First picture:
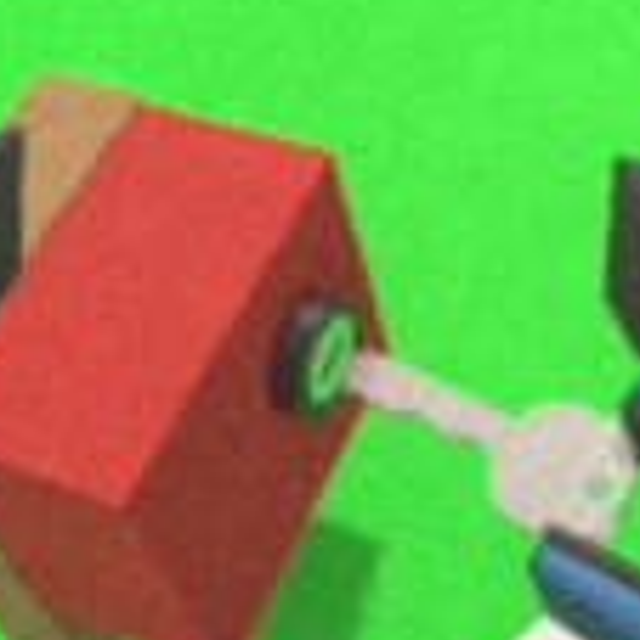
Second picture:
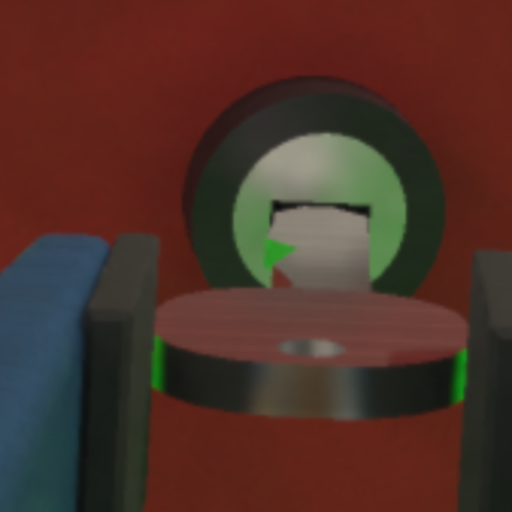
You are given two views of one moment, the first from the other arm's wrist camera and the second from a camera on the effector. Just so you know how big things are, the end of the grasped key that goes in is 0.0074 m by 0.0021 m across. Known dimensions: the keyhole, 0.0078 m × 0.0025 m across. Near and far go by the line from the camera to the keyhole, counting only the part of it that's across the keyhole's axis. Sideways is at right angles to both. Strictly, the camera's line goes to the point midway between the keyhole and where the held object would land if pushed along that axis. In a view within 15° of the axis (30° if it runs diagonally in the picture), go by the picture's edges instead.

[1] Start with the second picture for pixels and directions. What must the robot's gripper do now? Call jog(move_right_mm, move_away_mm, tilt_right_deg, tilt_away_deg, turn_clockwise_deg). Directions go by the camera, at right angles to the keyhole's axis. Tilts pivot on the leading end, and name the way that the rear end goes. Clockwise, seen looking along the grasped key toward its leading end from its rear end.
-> jog(0.3, 0.8, 6, 9, 2)
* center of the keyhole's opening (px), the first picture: [331, 359]
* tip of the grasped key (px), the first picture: [344, 366]
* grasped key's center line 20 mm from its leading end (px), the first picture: [452, 419]
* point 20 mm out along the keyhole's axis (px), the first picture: [449, 396]
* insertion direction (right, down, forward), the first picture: [-0.92, -0.20, 0.35]
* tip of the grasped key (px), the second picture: [318, 221]
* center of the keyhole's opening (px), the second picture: [320, 218]
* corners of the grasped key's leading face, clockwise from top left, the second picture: [304, 206], [333, 208], [332, 235], [302, 234]
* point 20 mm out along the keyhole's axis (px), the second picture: [366, 297]
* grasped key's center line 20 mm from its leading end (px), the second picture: [314, 280]
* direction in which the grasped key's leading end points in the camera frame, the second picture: [-0.08, -0.12, 0.99]
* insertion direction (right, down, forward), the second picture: [-0.25, -0.20, 0.95]
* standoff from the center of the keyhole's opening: 2.8 mm
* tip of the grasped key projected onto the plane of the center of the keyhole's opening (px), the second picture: [312, 211]
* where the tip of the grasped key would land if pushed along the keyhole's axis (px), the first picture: [329, 361]
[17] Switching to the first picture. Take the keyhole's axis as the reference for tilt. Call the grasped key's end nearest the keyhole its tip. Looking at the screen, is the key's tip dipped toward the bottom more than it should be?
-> No
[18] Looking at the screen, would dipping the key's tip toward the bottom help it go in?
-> Yes
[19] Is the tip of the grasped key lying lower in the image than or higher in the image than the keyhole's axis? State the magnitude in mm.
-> 0.4 mm lower
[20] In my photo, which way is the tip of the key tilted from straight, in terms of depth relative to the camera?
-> Away from the camera
